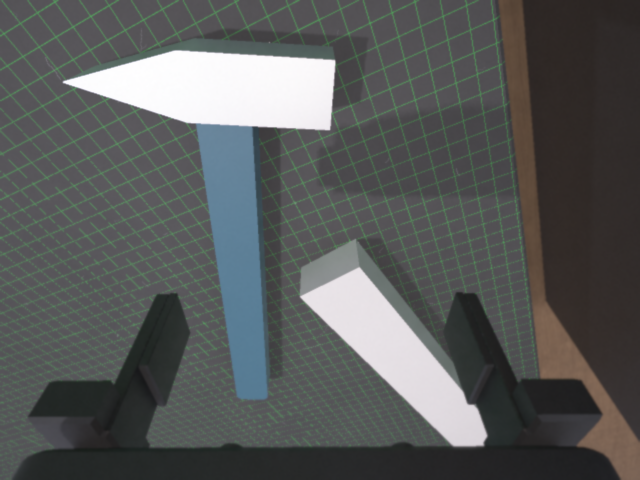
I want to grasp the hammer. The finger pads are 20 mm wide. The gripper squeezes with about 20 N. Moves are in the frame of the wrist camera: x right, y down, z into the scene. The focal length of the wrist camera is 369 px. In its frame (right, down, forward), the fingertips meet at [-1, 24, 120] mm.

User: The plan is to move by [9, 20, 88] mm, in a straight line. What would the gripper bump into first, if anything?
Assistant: Nothing

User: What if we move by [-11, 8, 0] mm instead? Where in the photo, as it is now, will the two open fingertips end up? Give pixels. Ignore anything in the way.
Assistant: [149, 339] and [413, 338]

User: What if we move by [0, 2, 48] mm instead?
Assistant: [223, 295] and [411, 295]

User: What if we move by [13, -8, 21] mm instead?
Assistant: [240, 281] and [464, 281]
